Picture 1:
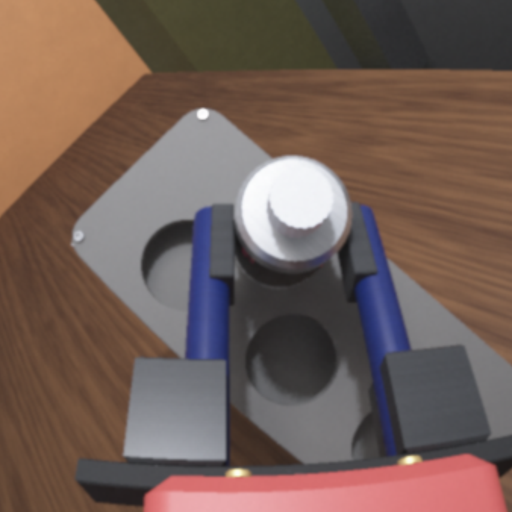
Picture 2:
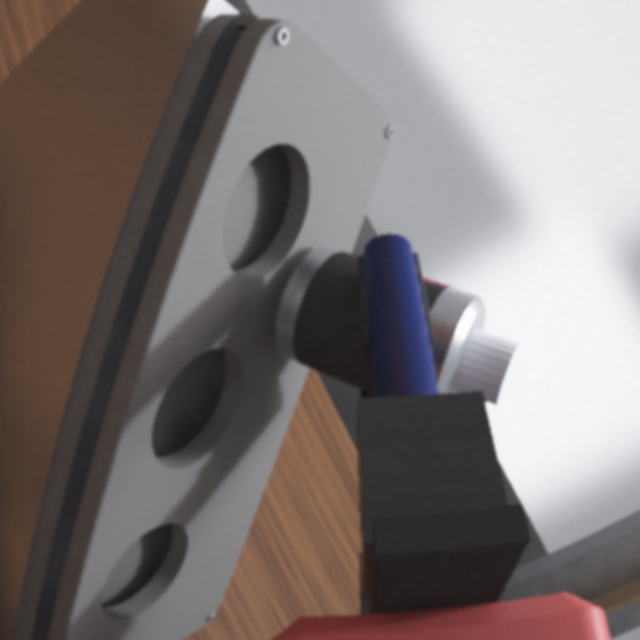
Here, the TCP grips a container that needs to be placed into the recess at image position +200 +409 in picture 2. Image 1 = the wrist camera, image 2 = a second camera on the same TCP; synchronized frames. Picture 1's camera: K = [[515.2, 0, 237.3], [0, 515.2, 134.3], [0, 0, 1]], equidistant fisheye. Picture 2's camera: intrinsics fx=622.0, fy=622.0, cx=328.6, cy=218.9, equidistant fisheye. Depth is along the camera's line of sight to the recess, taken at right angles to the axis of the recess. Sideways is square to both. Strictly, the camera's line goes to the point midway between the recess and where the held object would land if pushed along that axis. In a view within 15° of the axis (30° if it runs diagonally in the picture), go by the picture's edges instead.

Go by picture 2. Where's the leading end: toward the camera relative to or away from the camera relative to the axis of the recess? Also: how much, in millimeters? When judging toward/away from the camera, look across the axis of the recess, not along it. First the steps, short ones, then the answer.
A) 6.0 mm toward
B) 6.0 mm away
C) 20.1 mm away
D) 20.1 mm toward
Leading end at (303, 300), recess at (200, 409)
Gap along the axis ≈ 2.1 mm
Pushed straight in, it lands at (297, 298)
Its miss has a component of 36.7 px away from the camera
Scale that way ≈ 1.83 px/mm
Offset = 36.7 / 1.83 = 20.1 mm
Answer: C
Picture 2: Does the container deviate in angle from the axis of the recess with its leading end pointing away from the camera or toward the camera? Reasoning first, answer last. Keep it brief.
If it were straight, the container would be seen about 63° from end-on
It's seen about 65° from end-on
Its rear end leans 65 - 63 = 2° away from the camera, so its leading end points toward the camera
Answer: toward
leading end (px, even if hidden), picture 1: (278, 244)
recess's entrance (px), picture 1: (292, 360)
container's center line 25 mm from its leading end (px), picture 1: (285, 229)
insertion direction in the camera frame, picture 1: [-0.02, 0.36, 0.93]
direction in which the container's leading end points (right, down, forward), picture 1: [-0.03, 0.41, 0.91]
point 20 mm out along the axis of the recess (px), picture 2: (262, 445)
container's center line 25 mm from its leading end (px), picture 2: (381, 329)
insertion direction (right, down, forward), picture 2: [-0.84, -0.28, 0.47]
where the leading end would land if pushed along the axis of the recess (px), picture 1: (277, 245)
